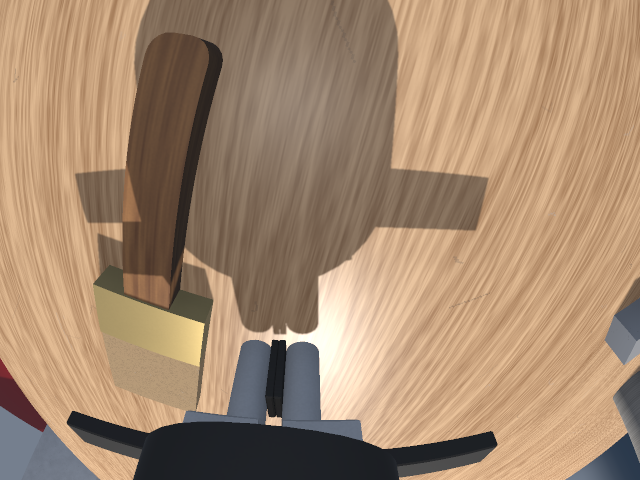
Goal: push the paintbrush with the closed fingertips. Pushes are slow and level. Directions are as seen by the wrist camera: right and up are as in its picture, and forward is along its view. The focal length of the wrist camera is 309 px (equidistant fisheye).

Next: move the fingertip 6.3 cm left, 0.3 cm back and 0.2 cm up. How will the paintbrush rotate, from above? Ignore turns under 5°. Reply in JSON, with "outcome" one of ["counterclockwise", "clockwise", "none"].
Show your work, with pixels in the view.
The push goes from (279, 351) to (132, 335).
In the view, it goes mostly left.
The center of mass is at (152, 305).
The push's line passes below the center of mass.
Pushing left, below the center of mass, turns it clockwise.
Answer: {"outcome": "clockwise"}
